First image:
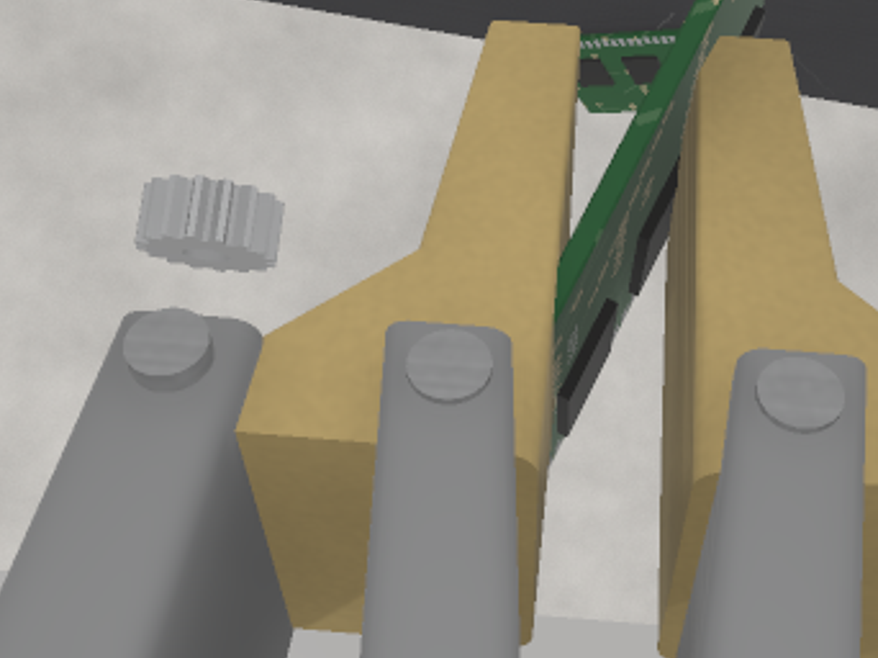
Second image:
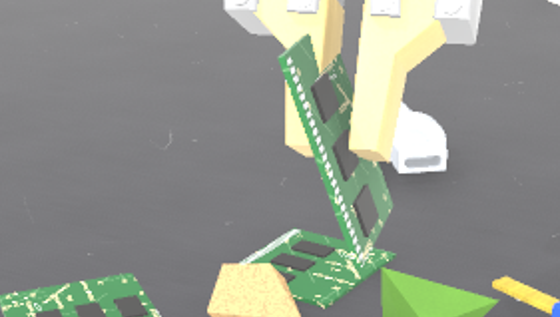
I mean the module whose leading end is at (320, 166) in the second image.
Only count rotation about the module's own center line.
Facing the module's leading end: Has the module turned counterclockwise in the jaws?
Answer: Yes
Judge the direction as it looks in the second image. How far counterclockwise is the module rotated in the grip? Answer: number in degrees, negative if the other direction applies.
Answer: +21.9
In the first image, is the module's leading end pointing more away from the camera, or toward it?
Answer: Away
